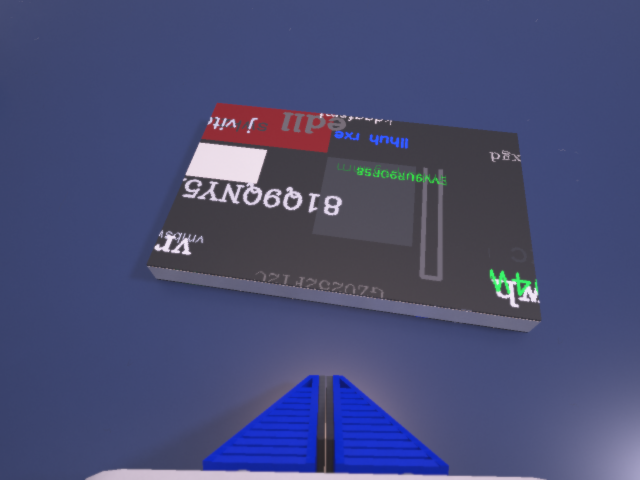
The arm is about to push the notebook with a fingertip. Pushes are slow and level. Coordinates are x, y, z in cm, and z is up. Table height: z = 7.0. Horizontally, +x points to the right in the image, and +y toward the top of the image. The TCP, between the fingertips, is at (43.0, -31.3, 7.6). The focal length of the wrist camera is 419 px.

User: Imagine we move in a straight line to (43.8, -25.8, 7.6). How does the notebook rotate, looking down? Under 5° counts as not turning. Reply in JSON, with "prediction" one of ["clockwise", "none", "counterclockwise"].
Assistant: {"prediction": "none"}

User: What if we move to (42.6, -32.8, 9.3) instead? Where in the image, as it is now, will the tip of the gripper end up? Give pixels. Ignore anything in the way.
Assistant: (311, 435)

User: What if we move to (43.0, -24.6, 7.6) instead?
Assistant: (324, 221)
